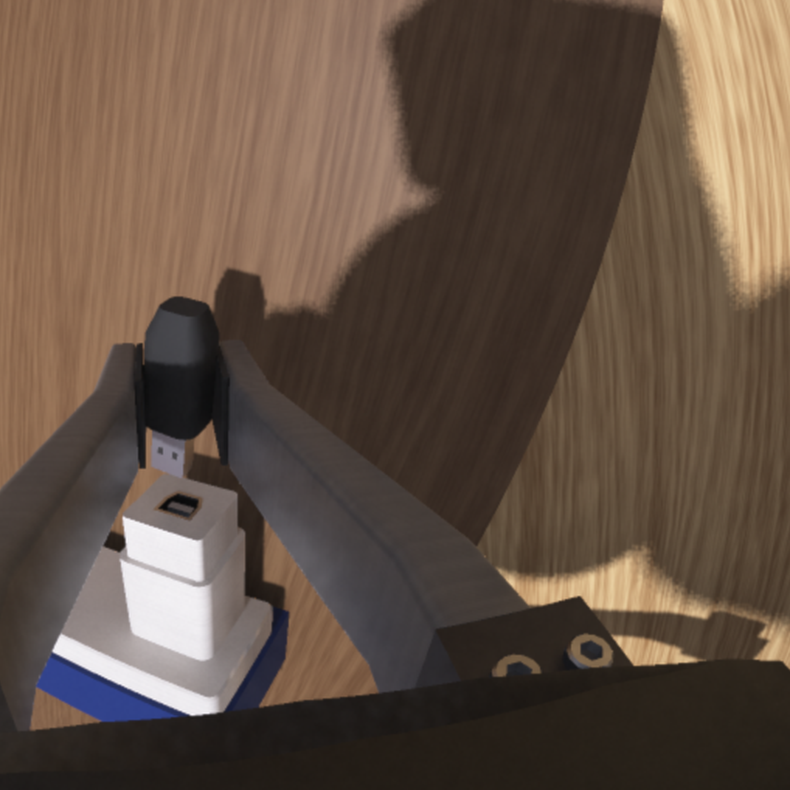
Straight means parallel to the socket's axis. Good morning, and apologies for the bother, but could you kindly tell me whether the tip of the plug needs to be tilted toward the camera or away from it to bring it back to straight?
Toward

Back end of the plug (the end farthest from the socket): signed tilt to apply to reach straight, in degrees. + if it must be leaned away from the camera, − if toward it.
6°

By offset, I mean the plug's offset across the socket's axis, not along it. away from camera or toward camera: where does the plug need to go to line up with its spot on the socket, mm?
away from camera, 4.6 mm

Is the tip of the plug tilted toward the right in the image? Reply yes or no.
no

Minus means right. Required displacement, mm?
-0.9 mm
